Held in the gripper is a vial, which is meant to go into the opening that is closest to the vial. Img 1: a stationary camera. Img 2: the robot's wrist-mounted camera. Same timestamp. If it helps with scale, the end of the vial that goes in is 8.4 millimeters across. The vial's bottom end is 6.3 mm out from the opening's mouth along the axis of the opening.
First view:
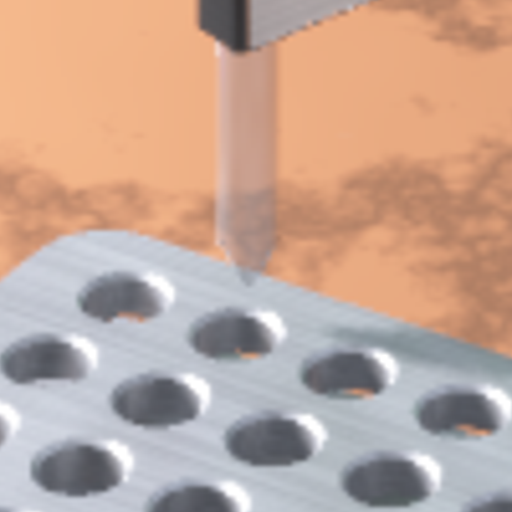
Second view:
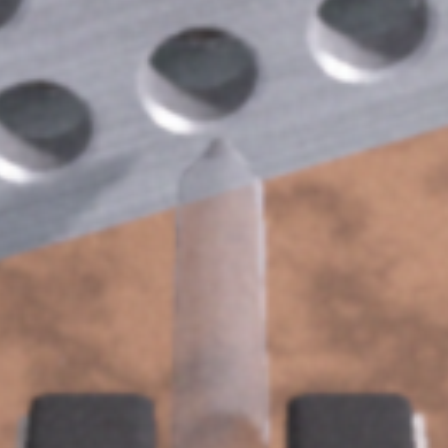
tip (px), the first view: (248, 281)
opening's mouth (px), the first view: (235, 334)
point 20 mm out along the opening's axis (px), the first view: (232, 211)
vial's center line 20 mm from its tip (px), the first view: (248, 161)
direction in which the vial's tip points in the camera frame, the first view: [-0.07, 0.85, 0.52]
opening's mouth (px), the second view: (201, 80)
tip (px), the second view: (219, 146)
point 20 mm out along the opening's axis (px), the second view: (209, 203)
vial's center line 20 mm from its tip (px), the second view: (219, 273)
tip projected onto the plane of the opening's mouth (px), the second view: (216, 109)
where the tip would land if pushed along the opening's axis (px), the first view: (249, 320)
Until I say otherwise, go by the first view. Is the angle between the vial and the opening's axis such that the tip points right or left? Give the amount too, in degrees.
1 degree left
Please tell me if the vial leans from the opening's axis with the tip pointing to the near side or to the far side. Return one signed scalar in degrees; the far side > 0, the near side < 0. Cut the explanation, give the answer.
3
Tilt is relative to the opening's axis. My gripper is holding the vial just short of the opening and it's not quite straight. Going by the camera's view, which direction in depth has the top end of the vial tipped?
Toward the camera
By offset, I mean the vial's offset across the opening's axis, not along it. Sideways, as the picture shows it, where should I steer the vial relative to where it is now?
Further left
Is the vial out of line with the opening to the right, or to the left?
right
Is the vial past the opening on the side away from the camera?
Yes
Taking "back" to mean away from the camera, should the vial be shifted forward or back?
forward
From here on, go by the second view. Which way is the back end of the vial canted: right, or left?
It's canted left.
